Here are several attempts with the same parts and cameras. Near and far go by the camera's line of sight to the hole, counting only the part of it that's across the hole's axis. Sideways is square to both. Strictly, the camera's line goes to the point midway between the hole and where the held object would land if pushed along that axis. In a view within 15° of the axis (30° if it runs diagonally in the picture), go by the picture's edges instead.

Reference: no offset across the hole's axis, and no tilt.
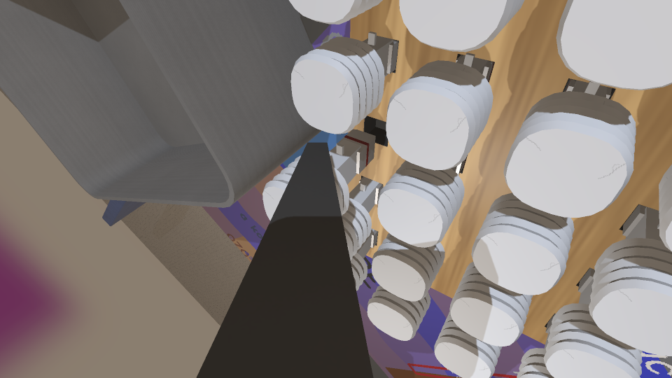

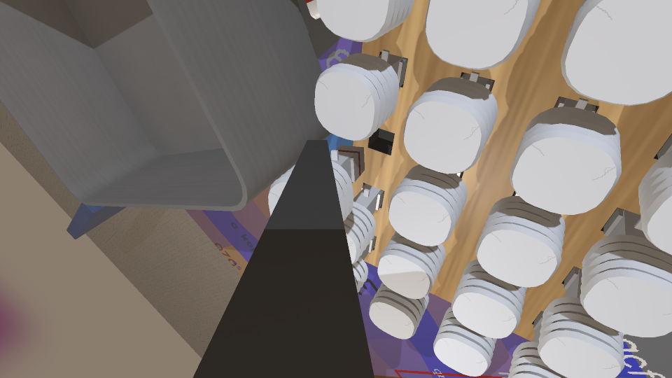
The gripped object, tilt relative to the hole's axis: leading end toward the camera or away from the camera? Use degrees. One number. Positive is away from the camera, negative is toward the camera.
11
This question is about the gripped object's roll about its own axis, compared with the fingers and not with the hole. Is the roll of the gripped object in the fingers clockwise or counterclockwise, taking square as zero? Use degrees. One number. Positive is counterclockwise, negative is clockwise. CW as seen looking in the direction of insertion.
10
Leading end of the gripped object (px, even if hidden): (354, 155)
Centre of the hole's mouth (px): (380, 140)

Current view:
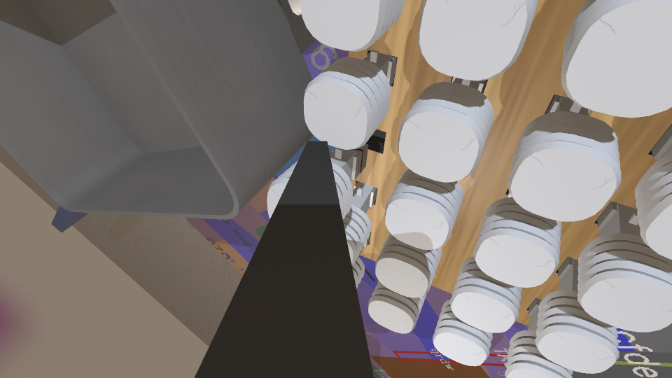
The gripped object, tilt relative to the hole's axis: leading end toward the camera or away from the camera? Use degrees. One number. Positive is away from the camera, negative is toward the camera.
8
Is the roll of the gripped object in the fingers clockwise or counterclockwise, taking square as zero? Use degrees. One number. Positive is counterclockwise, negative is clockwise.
0
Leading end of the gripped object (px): (357, 150)
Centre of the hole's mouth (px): (372, 139)

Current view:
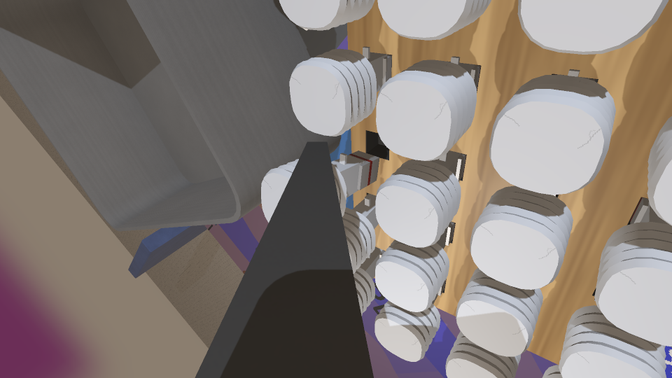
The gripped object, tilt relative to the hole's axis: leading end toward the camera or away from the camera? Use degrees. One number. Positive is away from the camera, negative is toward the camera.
5
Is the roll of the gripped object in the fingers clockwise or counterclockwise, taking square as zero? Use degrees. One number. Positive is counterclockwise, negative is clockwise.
6
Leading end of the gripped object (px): (370, 164)
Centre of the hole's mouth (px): (377, 145)

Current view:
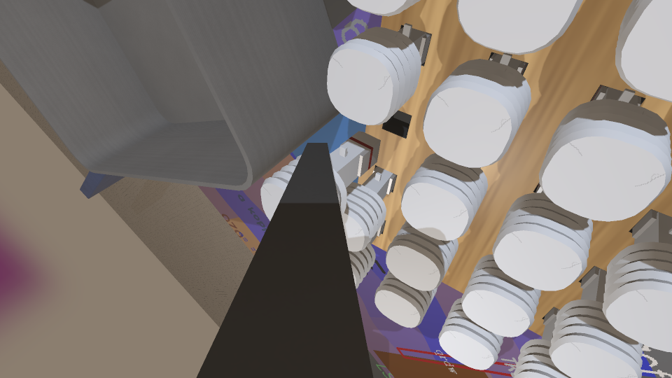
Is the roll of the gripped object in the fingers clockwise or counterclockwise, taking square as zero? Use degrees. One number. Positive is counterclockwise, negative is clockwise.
-4
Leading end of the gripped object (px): (370, 144)
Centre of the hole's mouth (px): (396, 122)
